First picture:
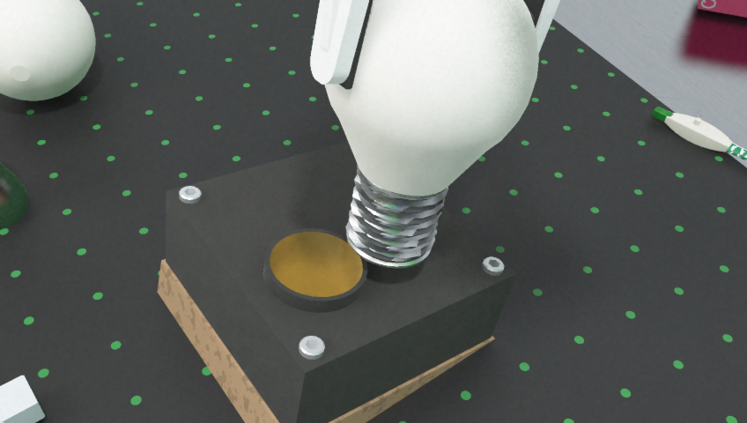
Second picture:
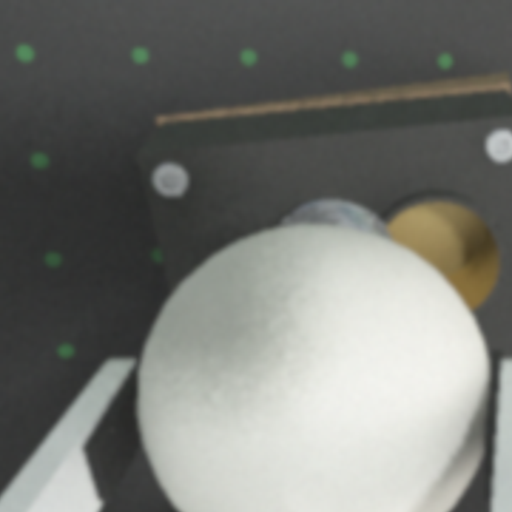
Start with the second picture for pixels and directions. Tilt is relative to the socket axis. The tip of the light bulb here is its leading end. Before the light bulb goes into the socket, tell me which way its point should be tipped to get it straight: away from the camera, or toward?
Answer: Away

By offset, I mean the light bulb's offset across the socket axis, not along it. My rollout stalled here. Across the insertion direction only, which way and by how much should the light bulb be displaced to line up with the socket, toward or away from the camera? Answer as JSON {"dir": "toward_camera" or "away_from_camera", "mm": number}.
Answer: {"dir": "away_from_camera", "mm": 4.1}

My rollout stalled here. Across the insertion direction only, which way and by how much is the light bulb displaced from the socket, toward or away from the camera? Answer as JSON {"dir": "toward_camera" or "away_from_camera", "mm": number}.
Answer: {"dir": "toward_camera", "mm": 4.1}

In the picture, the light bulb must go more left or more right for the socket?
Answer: More right

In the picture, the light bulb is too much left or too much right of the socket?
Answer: Too much left
